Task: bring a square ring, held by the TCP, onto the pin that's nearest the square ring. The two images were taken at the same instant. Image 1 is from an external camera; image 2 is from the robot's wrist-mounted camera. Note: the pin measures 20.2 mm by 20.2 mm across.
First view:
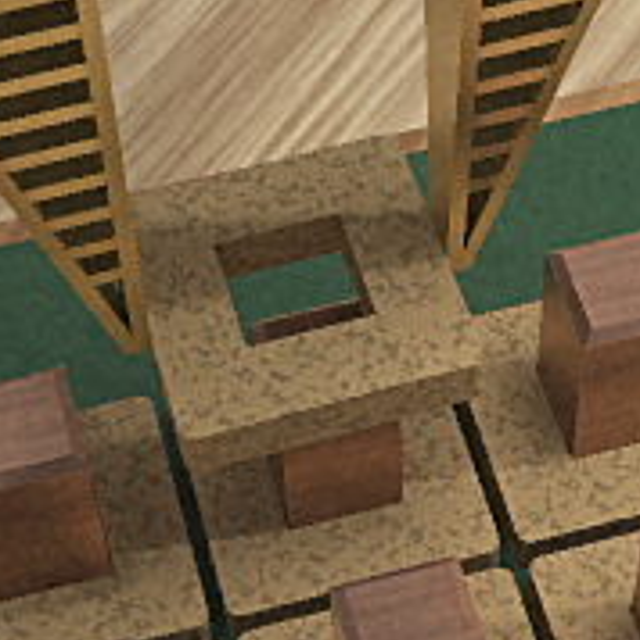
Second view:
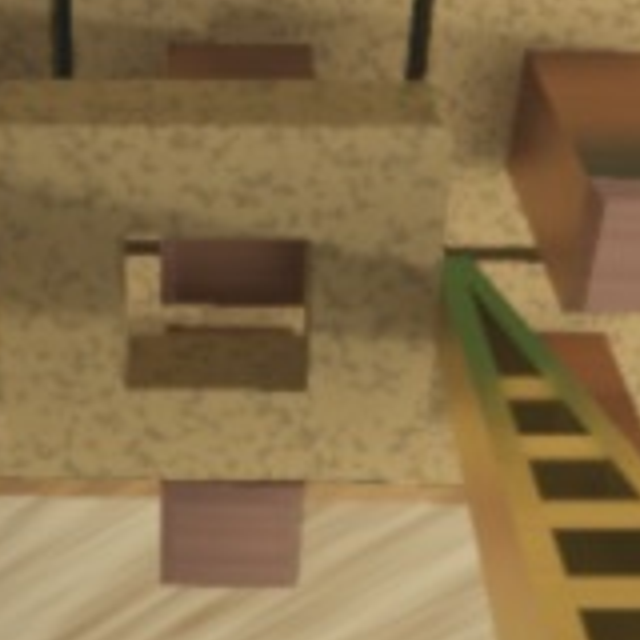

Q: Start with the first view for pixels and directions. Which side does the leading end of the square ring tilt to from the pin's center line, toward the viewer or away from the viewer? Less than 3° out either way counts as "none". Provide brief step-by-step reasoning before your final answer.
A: If it were straight, the square ring would be seen about 35° from end-on
It's seen about 35° from end-on
Its rear end leans 35 - 35 = 0°
Answer: none

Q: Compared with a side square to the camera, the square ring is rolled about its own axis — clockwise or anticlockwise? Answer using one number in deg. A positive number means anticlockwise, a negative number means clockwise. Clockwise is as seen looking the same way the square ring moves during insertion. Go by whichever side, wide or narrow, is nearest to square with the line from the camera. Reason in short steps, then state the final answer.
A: Across its leading end, its midline runs from (151, 353) to (439, 278)
Square to the camera, that would run from (147, 328) to (446, 302)
So it's rolled about 12° anticlockwise
Answer: 12

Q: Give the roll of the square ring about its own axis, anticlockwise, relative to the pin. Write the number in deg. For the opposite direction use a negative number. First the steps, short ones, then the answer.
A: Across its leading end, its midline runs from (151, 353) to (439, 278)
Matched to the pin, that would run from (150, 350) to (440, 281)
So it's rolled about 1° anticlockwise
Answer: 1

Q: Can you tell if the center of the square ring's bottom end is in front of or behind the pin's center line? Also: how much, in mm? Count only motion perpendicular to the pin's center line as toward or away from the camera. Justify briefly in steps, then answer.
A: The first view: leading end at (297, 315), pin at (323, 350)
The second view: leading end at (216, 263), pin at (243, 251)
Let g be the gap along the axis, d the offset away from the first view's camera, and s the offset to the right in the first view
s ≈ -3.9 mm
In the first view it looks 5.9 mm out along the axis: 0.56 g + 0.83 d + 0.01 s = 5.9
In the second view it looks 1.2 mm out along the axis: 0.58 g - 0.79 d + 0.21 s = 1.2
Solving: g = 6.9 mm, d = 2.5 mm
Answer: 2.5 mm behind

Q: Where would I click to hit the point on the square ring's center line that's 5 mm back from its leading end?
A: (295, 297)

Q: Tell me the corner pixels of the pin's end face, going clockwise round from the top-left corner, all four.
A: (263, 322), (358, 300), (385, 379), (287, 402)

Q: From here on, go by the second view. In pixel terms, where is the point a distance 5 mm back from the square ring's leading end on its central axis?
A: (216, 289)

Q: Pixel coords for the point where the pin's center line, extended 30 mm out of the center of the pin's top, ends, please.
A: (248, 425)

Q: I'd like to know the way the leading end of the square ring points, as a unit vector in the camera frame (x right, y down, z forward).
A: [0.01, -0.48, 0.88]

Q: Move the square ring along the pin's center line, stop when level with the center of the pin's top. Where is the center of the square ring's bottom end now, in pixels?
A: (216, 228)

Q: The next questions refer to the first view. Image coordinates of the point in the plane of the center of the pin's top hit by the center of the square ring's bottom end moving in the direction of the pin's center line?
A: (298, 339)
